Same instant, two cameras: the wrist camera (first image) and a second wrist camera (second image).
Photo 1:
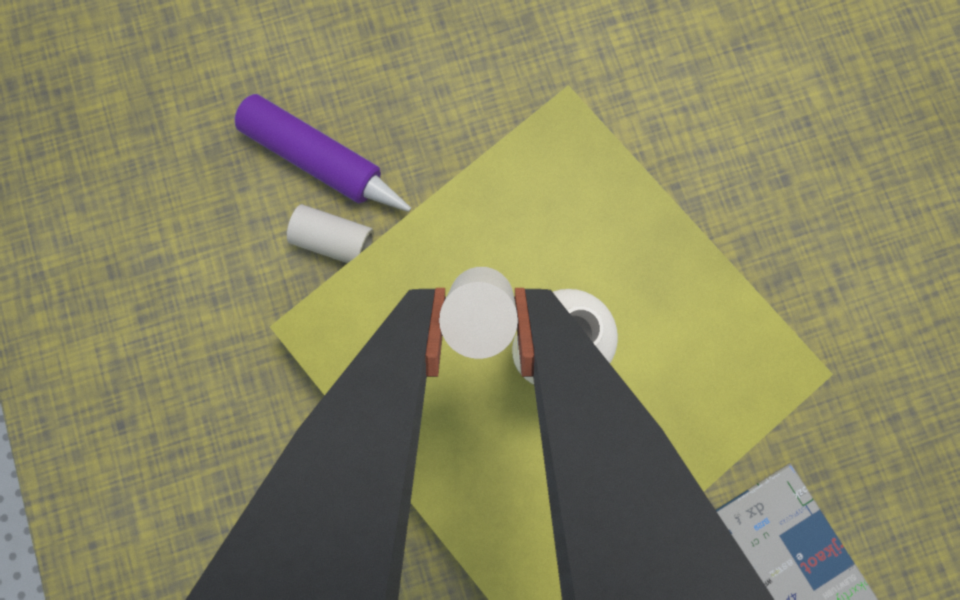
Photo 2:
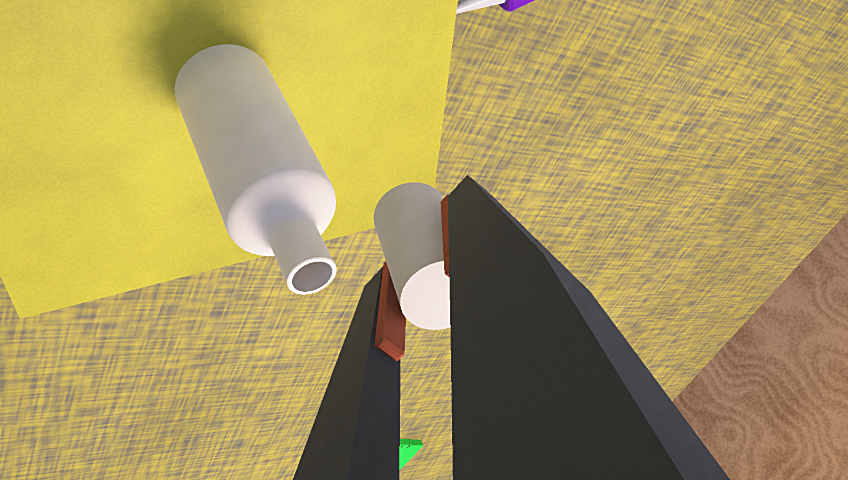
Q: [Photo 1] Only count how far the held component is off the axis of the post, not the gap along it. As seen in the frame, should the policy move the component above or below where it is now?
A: Below
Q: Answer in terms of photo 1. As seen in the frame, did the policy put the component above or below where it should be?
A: Above
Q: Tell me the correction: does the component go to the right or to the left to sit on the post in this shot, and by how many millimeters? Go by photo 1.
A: To the right, 23.5 millimeters
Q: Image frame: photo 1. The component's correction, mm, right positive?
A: 23.5 mm
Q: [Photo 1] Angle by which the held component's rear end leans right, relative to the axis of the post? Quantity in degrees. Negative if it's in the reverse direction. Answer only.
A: -1
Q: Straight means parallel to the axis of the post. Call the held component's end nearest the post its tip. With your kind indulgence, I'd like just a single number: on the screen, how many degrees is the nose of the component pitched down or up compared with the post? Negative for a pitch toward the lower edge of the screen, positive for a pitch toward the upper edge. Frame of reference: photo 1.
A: +17°
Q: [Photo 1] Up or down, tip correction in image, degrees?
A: Down 17°
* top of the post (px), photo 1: (581, 328)
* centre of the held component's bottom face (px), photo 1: (481, 298)
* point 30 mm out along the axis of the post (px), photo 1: (604, 311)
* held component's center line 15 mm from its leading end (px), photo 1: (479, 309)
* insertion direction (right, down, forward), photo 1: [0.00, 0.15, 0.99]
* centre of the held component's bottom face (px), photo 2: (409, 214)
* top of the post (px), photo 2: (312, 276)
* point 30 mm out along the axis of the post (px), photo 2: (365, 390)
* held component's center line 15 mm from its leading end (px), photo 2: (426, 255)
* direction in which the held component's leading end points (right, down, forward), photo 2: [-0.22, -0.54, 0.81]
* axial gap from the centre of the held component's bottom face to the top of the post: 2.3 mm
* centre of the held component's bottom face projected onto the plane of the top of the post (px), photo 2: (405, 206)
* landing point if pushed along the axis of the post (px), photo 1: (481, 300)
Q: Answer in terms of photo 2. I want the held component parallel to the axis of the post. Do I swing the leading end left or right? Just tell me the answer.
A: left
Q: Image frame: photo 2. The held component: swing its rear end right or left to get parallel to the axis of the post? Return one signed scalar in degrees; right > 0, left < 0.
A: 7
